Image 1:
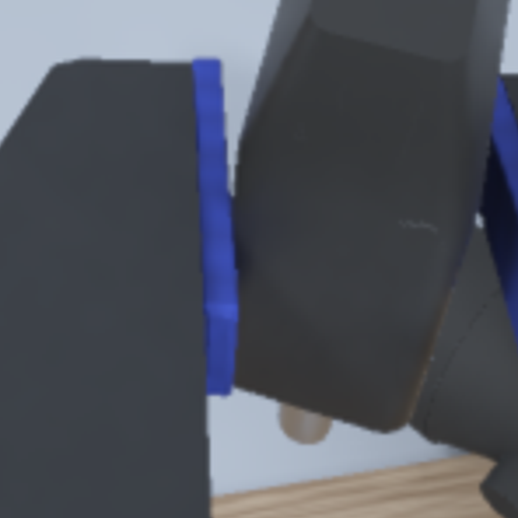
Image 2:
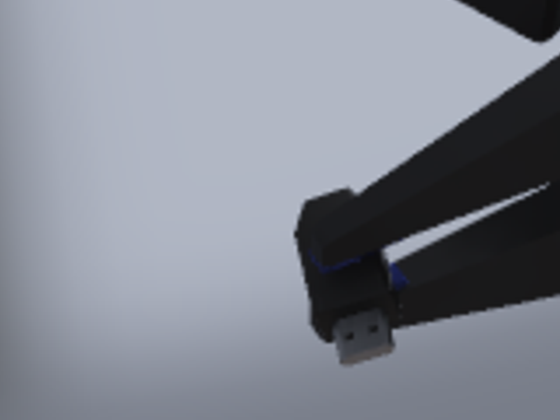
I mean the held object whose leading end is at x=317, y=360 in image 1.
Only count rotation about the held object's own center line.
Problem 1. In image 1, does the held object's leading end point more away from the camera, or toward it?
Away

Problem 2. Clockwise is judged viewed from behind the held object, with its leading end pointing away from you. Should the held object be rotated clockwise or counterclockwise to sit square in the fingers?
Counterclockwise
